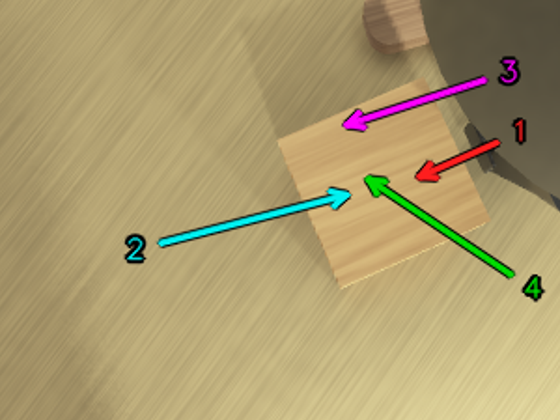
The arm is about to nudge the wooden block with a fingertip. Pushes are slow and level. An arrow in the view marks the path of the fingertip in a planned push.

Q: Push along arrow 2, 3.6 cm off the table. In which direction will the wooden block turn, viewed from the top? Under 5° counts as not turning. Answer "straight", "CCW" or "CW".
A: straight
